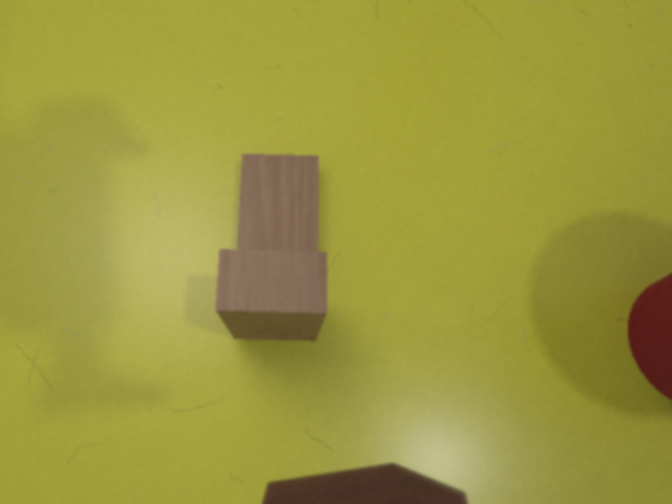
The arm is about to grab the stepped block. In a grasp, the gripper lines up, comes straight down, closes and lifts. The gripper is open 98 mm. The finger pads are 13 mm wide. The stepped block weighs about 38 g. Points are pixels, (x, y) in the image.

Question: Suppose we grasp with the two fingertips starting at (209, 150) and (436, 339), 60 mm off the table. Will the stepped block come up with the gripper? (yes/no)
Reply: no
